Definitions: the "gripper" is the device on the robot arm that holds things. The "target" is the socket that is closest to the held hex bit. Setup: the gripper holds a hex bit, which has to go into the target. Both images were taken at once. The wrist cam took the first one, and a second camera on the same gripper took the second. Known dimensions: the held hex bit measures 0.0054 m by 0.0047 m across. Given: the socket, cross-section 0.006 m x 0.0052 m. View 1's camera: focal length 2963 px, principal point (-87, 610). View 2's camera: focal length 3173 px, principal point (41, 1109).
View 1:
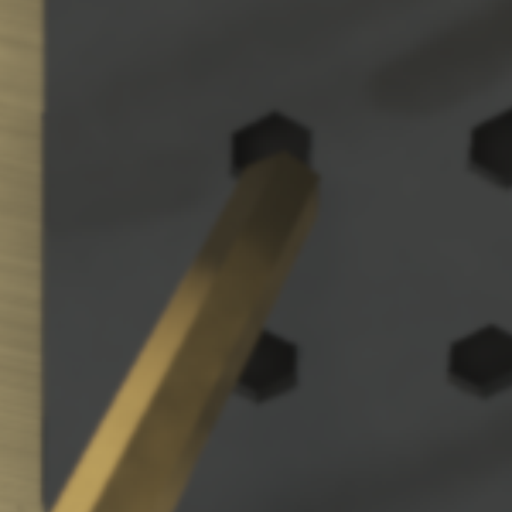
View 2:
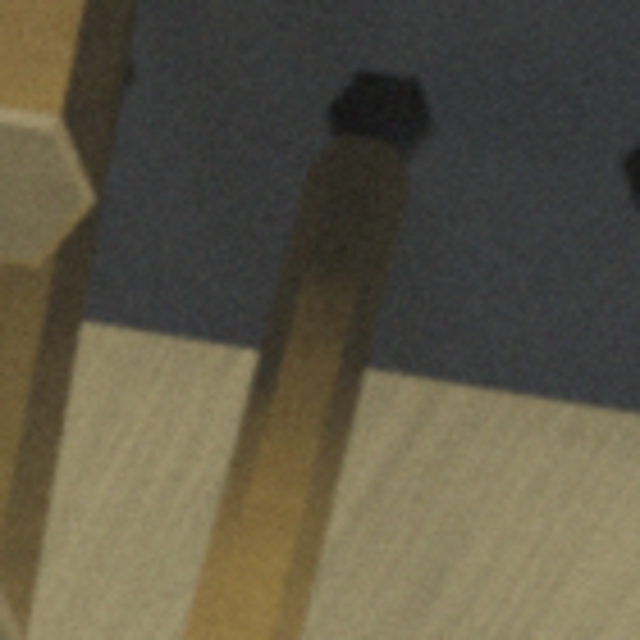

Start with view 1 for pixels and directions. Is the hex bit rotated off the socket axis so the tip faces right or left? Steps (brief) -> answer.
Tip at (283, 189)
30 mm back along its center line: (173, 398)
If it were straight, that would be at (339, 455)
The difference has a component of 150.2 px left
At about 18.5 px/mm, that's 150.2 / 18.5 = 8.1 mm
Its back end leans asin(8.1 / 30) = 16° that way, so its tip points right
Answer: Right
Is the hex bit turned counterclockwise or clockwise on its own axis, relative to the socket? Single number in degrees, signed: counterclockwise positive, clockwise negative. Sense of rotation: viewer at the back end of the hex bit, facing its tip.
0
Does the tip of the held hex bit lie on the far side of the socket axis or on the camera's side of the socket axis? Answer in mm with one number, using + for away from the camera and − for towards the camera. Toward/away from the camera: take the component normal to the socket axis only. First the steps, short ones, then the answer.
View 1: tip at (283, 189), socket at (272, 154)
View 2: tip at (361, 169), socket at (379, 121)
Let g be the gap along the axis, d the offset away from view 1's camera, and s the offset to the right in view 1
s ≈ 0.2 mm
In view 1 it looks 2.2 mm out along the axis: 0.48 g + 0.88 d = 2.2
In view 2 it looks -0.8 mm across the axis (right is positive): 1.0 d - 0.06 s = -0.8
Solving: g = 6.0 mm, d = -0.8 mm
Answer: -0.8
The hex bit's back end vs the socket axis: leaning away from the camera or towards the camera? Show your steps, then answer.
Tip at (283, 189)
30 mm back along its center line: (173, 398)
If it were straight, that would be at (339, 455)
The difference has a component of 75.0 px towards the camera
At about 15.28 px/mm, that's 75.0 / 15.28 = 4.9 mm
Its back end leans asin(4.9 / 30) = 9° that way, so its tip points away from the camera
Answer: Towards
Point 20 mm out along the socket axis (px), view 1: (306, 315)
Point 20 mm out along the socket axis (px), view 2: (373, 296)
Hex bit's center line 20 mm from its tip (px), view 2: (290, 447)
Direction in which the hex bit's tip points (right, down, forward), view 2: [0.22, -0.83, 0.51]
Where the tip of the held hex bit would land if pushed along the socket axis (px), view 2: (363, 119)
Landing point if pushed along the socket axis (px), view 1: (273, 142)
